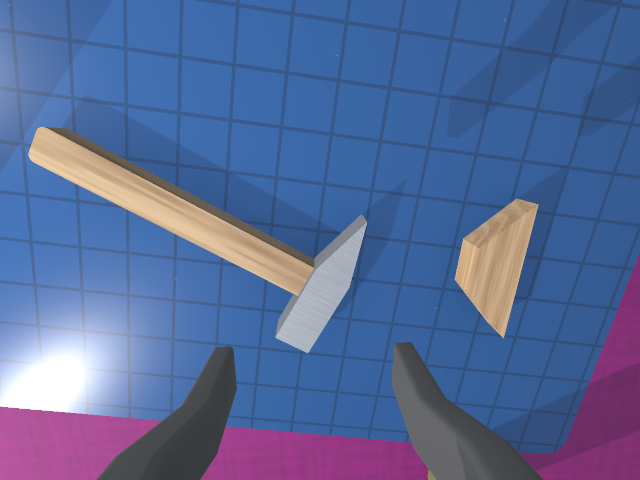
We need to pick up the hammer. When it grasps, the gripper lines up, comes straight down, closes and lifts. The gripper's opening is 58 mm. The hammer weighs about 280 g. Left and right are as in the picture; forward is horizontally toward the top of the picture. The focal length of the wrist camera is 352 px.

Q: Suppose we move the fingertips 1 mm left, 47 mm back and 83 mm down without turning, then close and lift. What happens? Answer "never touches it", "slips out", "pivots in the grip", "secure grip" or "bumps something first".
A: slips out

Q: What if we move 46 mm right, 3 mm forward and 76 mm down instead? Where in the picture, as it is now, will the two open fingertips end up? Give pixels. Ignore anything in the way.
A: (342, 280) and (442, 278)

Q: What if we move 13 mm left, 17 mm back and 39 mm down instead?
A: (226, 349) and (345, 346)

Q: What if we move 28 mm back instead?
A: (240, 432) and (388, 428)

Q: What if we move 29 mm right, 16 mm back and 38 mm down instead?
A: (312, 347) and (431, 344)

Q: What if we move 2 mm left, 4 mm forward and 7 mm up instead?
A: (223, 373) and (391, 369)

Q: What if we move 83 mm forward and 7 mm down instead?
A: (223, 135) and (401, 133)
